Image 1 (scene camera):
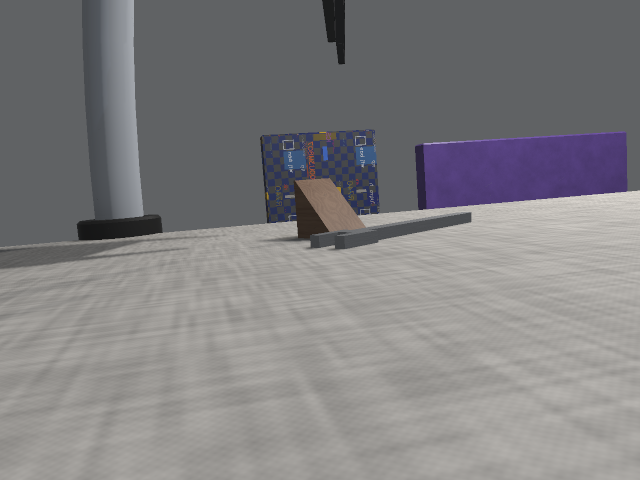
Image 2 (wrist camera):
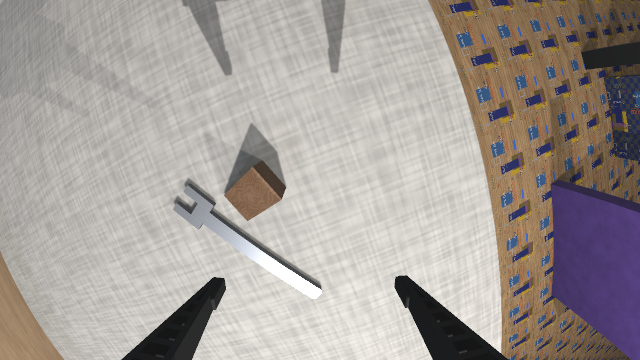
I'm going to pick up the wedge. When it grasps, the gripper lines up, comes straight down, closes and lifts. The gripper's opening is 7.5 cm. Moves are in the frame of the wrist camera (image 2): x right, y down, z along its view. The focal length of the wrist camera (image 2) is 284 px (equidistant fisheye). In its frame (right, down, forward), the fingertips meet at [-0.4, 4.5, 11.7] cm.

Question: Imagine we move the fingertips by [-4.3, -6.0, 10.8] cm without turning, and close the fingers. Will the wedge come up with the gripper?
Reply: No.

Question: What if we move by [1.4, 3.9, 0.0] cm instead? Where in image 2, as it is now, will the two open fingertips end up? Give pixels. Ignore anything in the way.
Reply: [262, 358] and [415, 350]

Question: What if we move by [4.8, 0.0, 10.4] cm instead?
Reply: [328, 238] and [418, 234]

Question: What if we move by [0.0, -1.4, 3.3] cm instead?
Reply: [242, 238] and [380, 237]

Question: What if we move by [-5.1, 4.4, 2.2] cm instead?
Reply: [166, 328] and [288, 340]
